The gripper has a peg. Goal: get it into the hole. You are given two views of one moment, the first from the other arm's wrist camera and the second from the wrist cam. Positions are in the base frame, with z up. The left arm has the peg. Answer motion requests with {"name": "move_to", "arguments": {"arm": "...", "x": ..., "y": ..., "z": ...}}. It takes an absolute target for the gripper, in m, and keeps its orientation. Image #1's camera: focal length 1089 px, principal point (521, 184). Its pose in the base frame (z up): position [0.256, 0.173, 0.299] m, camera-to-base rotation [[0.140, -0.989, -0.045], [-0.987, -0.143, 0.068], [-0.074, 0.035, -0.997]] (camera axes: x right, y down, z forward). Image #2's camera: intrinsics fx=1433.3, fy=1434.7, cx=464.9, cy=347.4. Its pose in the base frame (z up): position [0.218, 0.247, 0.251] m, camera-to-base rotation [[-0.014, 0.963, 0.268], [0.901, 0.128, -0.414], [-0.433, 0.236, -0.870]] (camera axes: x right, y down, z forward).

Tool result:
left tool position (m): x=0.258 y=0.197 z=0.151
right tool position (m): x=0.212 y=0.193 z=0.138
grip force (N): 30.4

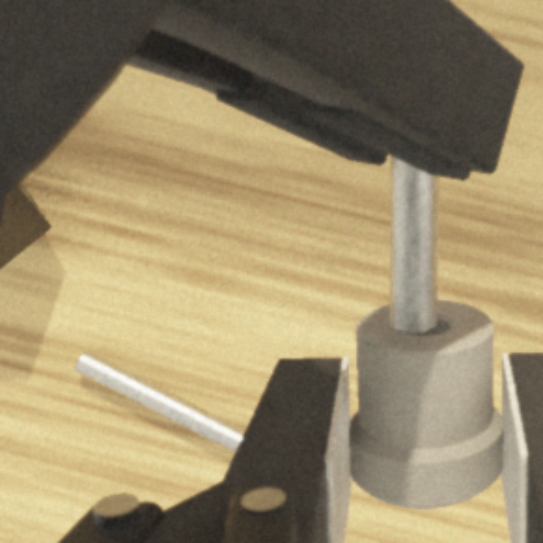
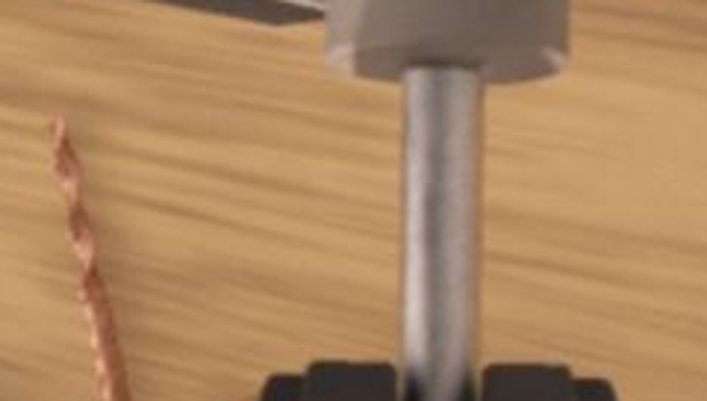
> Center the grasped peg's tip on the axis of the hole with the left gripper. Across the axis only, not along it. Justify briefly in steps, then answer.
Now at x=0.258 y=0.197 z=0.151
Move by x=0.001 y=-0.001 z=-0.003
x: 0.258 + 0.001 = 0.259
y: 0.197 - 0.001 = 0.196
z: 0.151 - 0.003 = 0.148
Answer: {"name": "move_to", "arguments": {"arm": "left", "x": 0.259, "y": 0.196, "z": 0.148}}
